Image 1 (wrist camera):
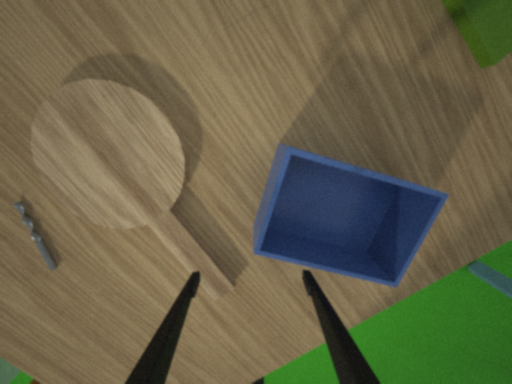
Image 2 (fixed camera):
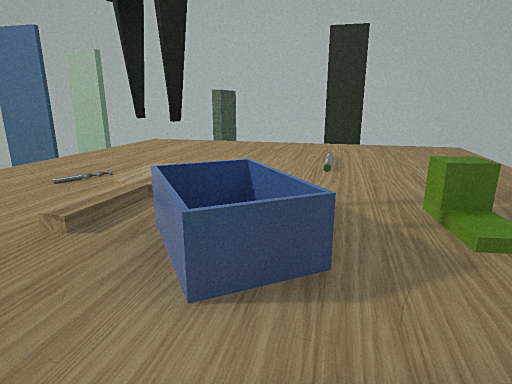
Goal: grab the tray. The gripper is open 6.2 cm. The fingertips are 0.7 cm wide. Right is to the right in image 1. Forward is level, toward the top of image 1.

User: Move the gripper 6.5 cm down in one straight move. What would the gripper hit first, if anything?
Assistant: Nothing
